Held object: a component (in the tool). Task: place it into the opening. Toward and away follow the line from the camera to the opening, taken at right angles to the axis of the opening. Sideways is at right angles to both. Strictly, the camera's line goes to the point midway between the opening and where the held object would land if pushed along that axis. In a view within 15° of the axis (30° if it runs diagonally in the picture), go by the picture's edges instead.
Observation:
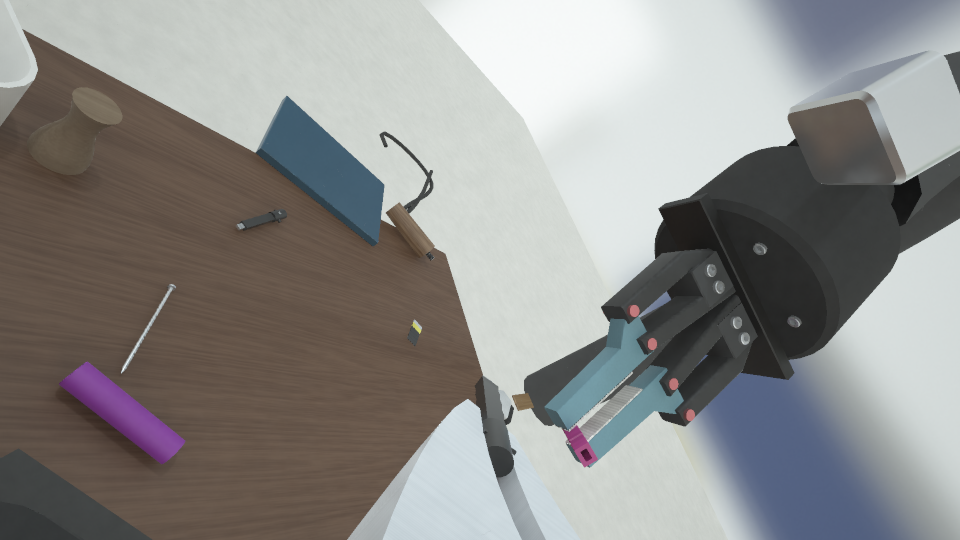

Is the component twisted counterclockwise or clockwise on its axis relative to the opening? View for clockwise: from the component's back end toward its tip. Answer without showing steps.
counterclockwise
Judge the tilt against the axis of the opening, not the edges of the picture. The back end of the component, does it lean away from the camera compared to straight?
No
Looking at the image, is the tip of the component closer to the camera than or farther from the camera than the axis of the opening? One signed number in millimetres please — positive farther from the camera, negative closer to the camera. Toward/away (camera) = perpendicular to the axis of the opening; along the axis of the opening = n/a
-38.8
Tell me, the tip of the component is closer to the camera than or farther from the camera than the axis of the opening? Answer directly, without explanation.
closer
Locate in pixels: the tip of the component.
(485, 380)
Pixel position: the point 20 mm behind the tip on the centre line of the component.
(489, 406)
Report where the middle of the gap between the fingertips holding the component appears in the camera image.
(485, 421)
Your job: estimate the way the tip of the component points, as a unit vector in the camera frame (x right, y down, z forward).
[-0.04, -0.14, 0.99]
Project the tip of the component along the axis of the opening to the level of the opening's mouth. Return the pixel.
(485, 379)
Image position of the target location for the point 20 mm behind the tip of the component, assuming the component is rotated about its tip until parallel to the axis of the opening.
(493, 406)
